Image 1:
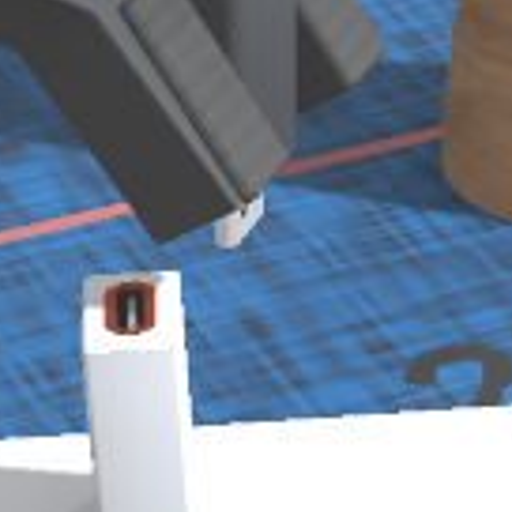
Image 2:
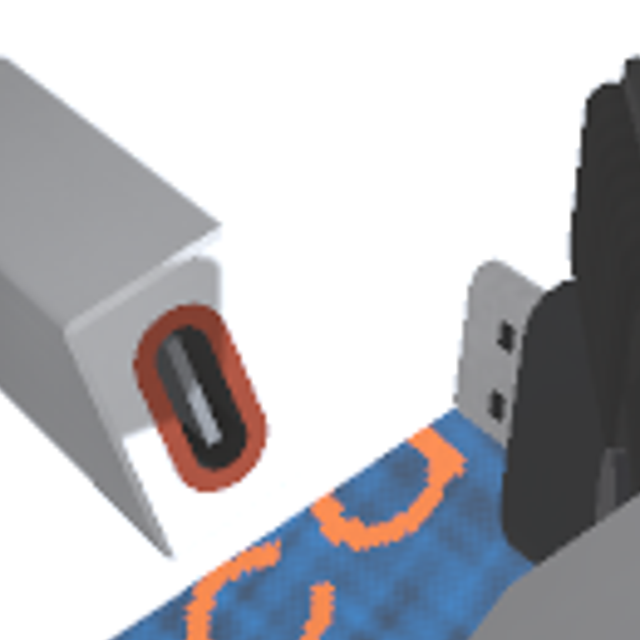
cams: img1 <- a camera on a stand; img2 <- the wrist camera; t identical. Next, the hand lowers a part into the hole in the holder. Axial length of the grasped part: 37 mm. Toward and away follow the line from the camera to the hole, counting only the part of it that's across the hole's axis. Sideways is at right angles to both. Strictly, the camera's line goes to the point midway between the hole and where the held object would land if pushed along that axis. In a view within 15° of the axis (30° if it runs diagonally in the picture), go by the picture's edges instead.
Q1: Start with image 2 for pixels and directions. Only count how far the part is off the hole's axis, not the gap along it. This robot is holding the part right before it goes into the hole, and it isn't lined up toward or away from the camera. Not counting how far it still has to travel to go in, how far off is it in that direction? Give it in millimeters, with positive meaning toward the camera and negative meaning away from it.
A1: -4.2 mm
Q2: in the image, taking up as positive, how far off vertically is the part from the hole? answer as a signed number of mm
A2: +10.8 mm
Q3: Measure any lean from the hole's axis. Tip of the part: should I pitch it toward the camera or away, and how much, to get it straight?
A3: Away, 5.9°
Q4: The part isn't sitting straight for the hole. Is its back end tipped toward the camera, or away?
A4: Away
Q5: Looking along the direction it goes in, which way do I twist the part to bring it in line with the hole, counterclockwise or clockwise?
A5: Twist it 25.4° counterclockwise.
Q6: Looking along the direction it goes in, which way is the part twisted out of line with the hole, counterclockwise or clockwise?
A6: It's twisted 25.4° clockwise out of line.
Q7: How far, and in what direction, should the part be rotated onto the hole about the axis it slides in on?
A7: 25.4 degrees counterclockwise
